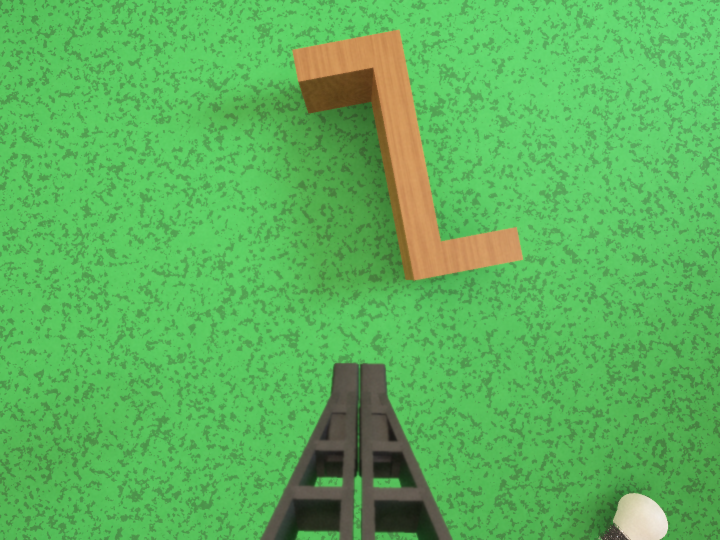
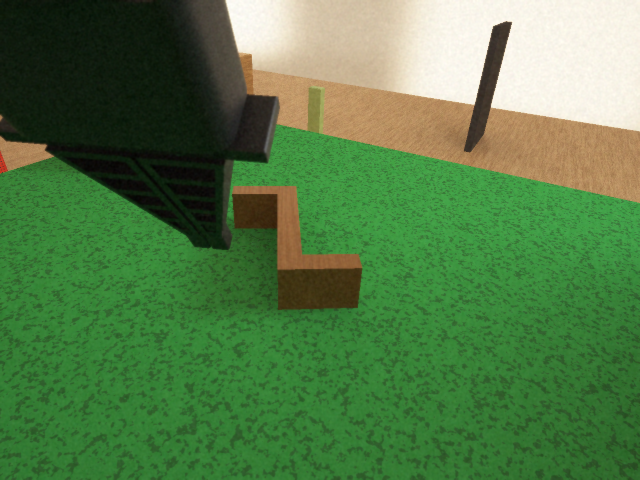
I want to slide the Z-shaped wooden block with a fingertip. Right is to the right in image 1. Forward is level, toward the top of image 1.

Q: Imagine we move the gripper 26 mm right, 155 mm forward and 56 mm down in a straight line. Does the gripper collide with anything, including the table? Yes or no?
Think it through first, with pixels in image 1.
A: Path of the gripper's tip: (359, 371) to (407, 53)
Height above the table: 72 mm to 16 mm
After 112 mm, a finger hits the Z-shaped wooden block at (387, 142).
Answer: Yes
